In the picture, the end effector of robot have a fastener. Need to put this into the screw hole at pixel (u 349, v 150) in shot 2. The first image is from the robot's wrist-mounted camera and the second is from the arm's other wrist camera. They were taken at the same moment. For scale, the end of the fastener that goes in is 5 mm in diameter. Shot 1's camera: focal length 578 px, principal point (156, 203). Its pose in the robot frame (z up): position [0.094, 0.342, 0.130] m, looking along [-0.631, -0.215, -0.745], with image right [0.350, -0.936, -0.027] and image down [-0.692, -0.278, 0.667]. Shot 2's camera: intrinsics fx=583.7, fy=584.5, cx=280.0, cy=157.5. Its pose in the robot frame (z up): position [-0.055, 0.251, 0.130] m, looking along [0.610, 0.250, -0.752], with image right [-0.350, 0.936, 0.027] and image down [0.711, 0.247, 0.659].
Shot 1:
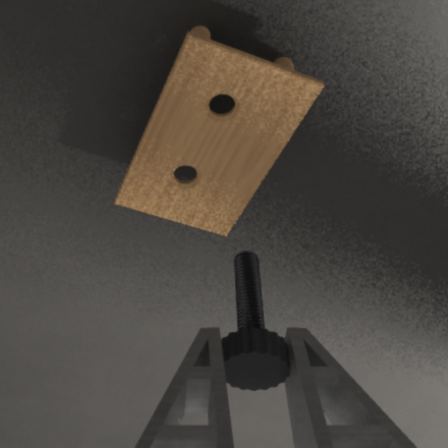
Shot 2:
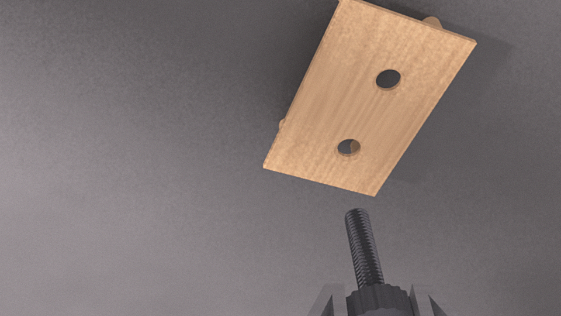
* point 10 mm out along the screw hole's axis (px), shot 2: (354, 176)

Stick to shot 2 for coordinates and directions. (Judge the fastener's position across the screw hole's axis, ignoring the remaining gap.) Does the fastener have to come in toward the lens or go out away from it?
out
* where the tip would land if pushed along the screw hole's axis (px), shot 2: (338, 110)
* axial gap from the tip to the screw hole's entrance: 35.3 mm
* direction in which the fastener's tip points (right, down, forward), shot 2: [-0.06, -0.65, 0.76]
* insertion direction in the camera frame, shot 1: [0.03, -0.67, 0.74]
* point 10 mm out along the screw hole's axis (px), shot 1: (224, 132)
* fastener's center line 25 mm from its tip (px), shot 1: (254, 368)
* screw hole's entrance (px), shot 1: (222, 107)
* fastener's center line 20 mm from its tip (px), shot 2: (374, 299)
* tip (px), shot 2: (356, 216)
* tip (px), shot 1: (246, 258)
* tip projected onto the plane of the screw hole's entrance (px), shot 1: (233, 152)
